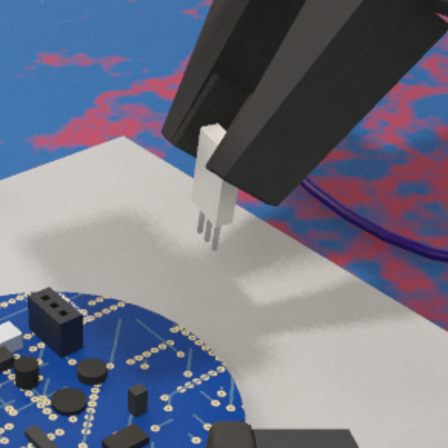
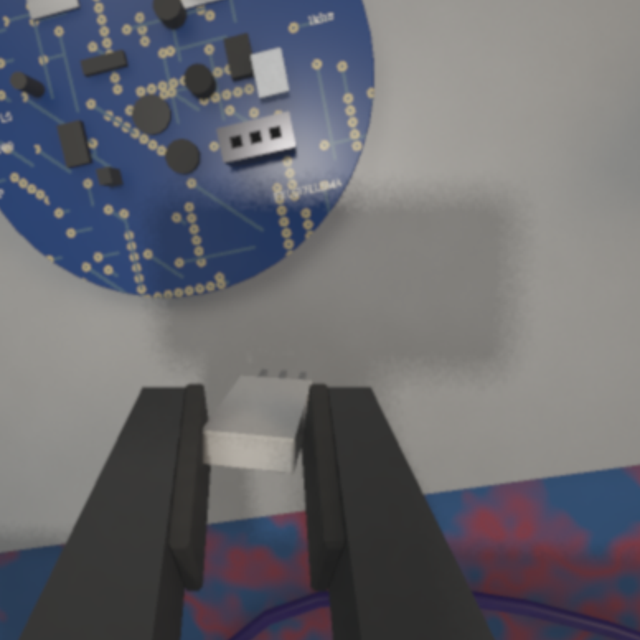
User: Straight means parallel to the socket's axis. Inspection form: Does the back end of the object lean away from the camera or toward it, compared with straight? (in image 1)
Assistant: The back end leans 5° toward the camera.
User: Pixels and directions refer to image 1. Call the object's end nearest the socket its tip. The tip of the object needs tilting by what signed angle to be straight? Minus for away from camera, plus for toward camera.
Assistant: +5°
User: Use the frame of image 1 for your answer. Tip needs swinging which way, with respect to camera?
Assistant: Toward the camera.
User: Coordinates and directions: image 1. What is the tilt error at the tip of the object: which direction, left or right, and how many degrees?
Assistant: Left, 4°
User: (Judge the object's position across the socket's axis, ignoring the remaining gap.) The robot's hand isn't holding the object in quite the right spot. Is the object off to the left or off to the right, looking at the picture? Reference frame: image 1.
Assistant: It's off to the right.
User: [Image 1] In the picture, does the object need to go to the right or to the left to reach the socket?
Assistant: It needs to go to the left.
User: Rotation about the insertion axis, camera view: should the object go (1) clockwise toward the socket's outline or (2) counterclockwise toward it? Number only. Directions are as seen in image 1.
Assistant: 2
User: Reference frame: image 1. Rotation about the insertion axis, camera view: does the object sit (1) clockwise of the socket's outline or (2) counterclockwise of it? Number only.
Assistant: 1
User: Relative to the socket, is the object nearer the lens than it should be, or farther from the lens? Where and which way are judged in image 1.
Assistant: Farther
